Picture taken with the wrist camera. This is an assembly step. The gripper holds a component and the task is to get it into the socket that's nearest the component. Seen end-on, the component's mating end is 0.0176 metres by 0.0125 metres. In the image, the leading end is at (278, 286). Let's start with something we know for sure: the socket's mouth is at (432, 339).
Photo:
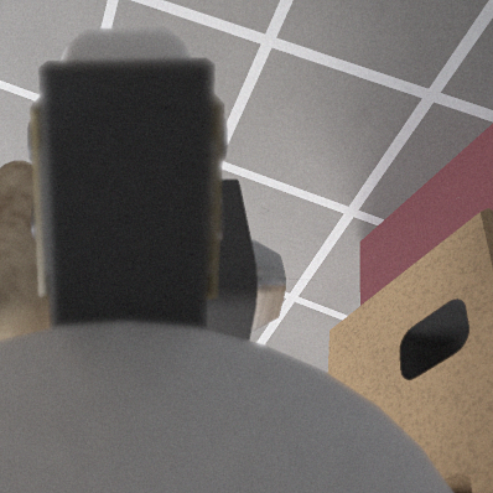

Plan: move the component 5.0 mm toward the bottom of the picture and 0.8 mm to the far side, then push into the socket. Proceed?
No. That move goes the wrong way. Tilt the component's tail end 29° toward the top of the picture and 4° to the near side, pivoting on its leading end. Shift the component 5.0 mm toward the top of the picture and 0.8 mm to the far side. Then slide it straight in.

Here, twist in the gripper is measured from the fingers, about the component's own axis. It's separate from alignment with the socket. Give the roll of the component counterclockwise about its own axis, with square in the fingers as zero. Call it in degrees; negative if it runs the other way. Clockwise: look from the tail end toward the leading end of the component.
-25
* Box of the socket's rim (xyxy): [399, 298, 469, 379]
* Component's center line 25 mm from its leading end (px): (146, 285)
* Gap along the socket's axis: 31.1 mm
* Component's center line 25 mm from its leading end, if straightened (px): (162, 224)
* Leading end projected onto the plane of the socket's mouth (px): (421, 363)
